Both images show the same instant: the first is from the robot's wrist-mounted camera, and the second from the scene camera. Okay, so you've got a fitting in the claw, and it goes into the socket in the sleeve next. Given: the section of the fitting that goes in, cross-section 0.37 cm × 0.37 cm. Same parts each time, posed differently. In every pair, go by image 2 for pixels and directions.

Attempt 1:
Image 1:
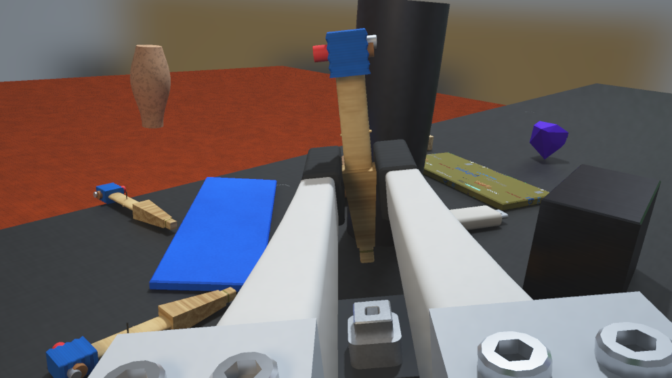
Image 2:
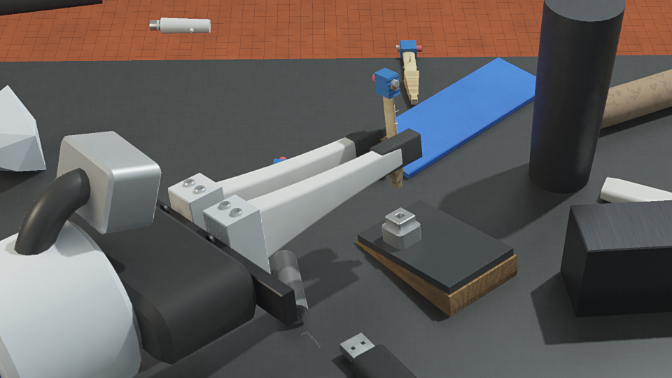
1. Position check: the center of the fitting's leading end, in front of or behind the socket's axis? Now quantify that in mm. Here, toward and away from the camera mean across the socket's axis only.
0.0 mm
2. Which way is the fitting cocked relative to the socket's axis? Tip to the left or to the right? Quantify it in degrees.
0 degrees
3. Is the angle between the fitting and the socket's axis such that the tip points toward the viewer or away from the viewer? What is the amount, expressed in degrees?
0 degrees

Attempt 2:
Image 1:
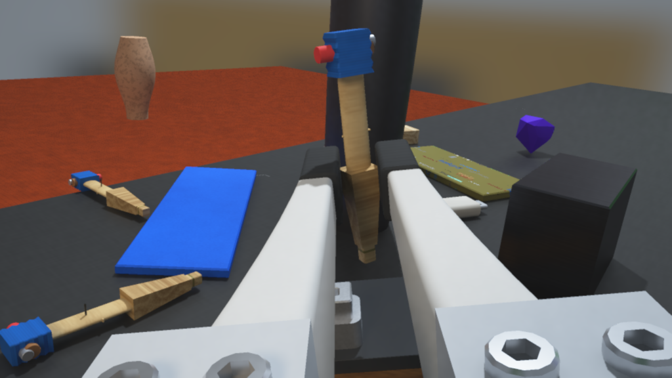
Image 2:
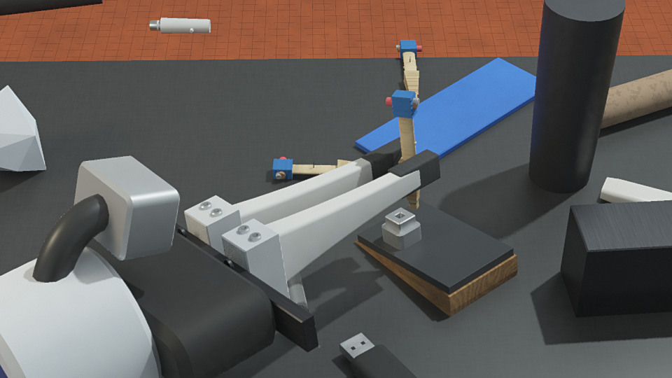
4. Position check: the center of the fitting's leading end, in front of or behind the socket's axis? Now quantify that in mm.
in front, 7.8 mm
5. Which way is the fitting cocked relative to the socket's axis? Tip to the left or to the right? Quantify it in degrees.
0 degrees
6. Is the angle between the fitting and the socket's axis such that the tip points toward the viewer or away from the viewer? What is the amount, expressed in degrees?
0 degrees

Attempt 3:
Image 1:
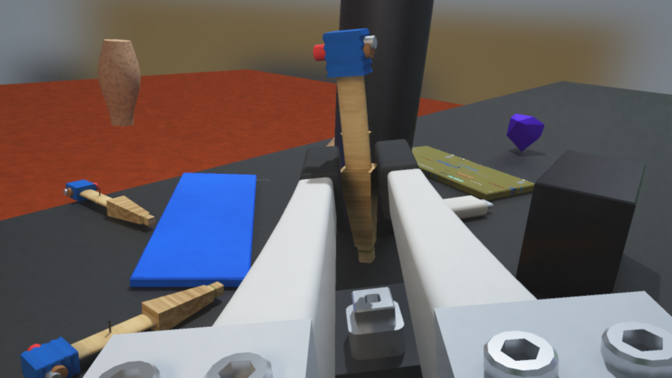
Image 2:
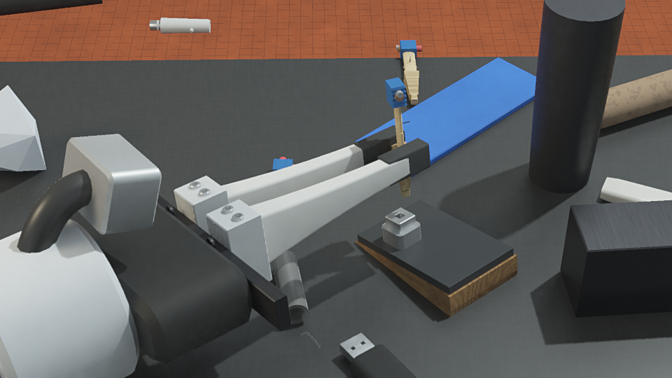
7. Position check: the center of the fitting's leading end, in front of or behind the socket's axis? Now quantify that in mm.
behind, 3.0 mm
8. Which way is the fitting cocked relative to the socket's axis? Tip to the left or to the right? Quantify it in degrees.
0 degrees
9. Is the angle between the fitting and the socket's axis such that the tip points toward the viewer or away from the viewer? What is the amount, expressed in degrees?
0 degrees

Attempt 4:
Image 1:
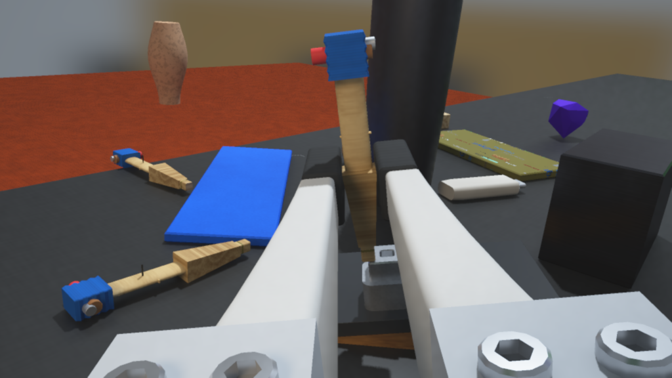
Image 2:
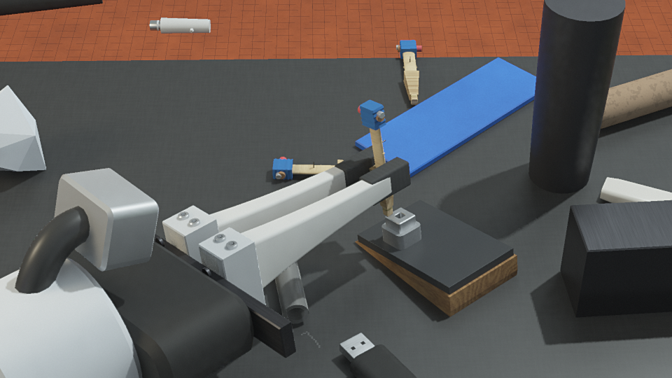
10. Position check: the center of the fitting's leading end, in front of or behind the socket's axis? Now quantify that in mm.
behind, 2.2 mm
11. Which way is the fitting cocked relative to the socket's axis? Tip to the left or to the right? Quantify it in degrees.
right, 3 degrees
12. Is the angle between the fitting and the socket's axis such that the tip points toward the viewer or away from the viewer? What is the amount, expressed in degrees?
away, 1 degree
